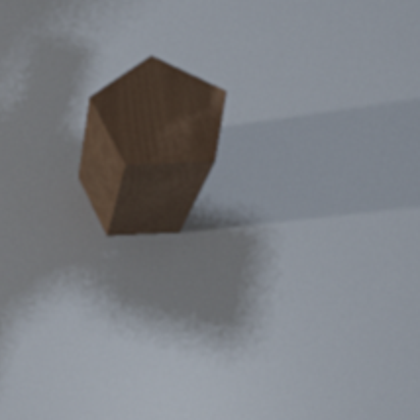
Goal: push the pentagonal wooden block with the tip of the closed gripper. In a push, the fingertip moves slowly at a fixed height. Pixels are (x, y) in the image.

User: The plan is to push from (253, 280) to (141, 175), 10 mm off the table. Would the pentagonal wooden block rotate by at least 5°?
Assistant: No.
